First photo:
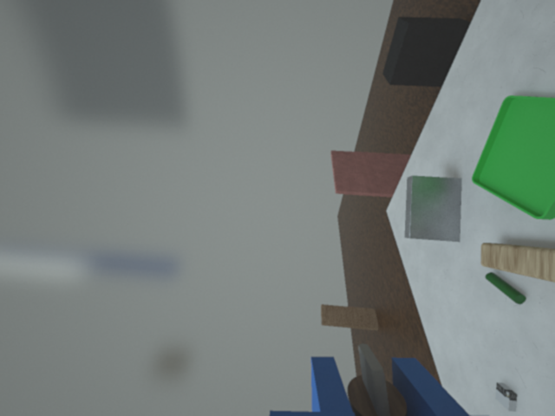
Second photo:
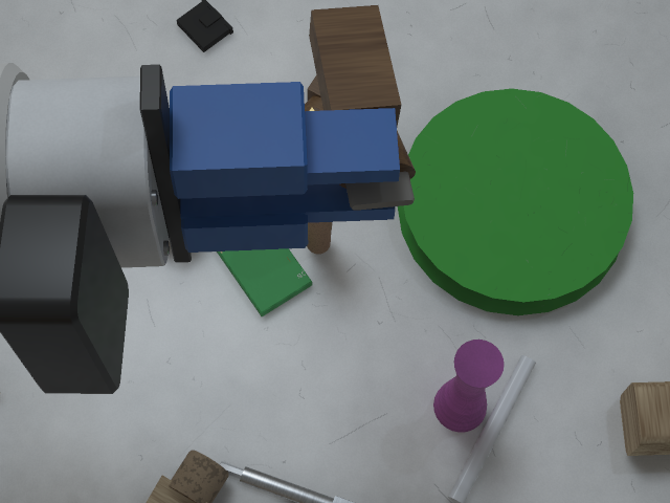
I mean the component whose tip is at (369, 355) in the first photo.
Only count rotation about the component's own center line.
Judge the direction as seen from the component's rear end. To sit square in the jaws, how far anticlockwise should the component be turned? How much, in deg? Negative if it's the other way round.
-4.3
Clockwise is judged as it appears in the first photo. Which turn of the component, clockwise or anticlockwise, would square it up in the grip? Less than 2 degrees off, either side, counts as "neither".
anticlockwise
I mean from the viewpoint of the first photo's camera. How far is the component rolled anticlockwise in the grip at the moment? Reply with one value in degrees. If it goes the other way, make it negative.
-4.3
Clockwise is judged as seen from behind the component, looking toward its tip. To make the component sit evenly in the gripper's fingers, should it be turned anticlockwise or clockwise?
clockwise
